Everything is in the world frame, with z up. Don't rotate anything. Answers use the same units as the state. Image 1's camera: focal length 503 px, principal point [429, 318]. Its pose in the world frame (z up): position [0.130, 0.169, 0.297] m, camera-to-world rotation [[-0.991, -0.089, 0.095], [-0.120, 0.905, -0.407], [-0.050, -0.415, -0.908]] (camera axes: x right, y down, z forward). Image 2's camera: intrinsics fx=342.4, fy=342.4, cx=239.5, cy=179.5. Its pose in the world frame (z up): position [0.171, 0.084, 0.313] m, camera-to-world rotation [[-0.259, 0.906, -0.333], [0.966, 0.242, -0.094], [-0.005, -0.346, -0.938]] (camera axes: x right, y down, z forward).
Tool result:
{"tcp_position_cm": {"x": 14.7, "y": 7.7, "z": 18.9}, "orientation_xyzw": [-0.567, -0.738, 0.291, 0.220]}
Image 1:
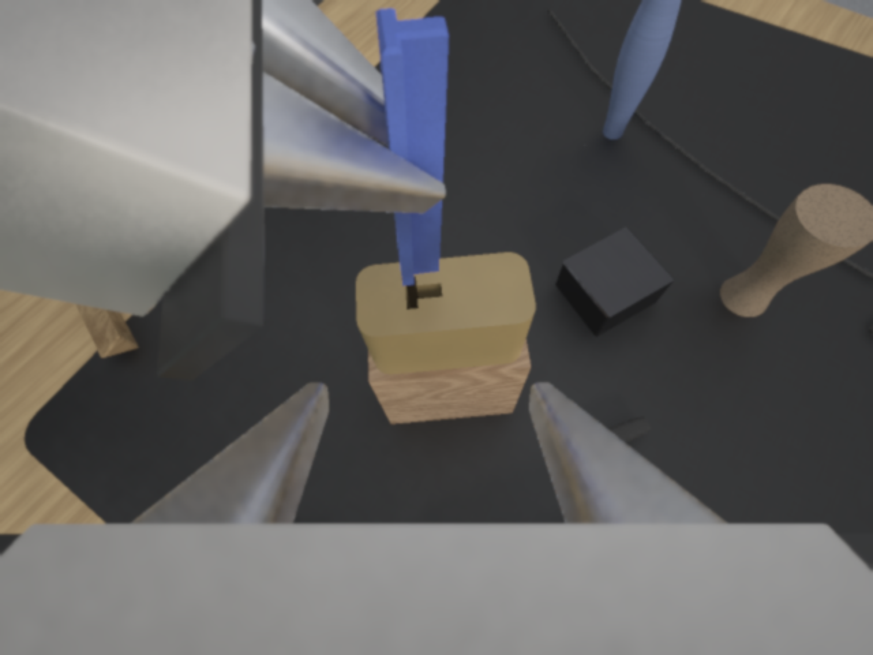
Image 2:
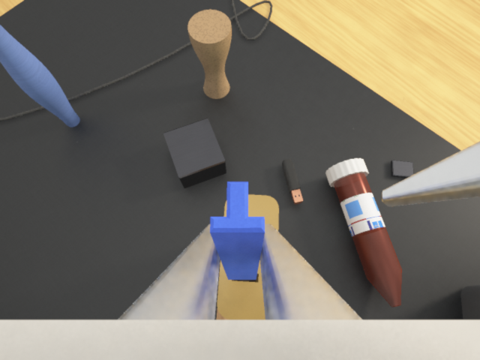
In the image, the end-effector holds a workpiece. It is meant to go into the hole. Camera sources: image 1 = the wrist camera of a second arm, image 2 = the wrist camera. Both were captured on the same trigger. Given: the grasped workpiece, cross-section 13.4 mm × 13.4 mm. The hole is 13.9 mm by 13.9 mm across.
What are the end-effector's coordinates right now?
{"x": 14.7, "y": 7.7, "z": 18.9}
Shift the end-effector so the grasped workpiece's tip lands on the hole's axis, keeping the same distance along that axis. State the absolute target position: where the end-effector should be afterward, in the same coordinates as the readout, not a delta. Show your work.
Now at {"x": 14.7, "y": 7.7, "z": 18.9}
Move by {"x": -0.1, "y": 0.2, "z": 0.0}
x: 14.7 - 0.1 = 14.6
y: 7.7 + 0.2 = 7.9
z: 18.9 + 0.0 = 18.9
So: {"x": 14.6, "y": 7.9, "z": 18.9}
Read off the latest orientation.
[-0.567, -0.738, 0.291, 0.220]
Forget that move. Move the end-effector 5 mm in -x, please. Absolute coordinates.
{"x": 14.2, "y": 7.7, "z": 18.9}
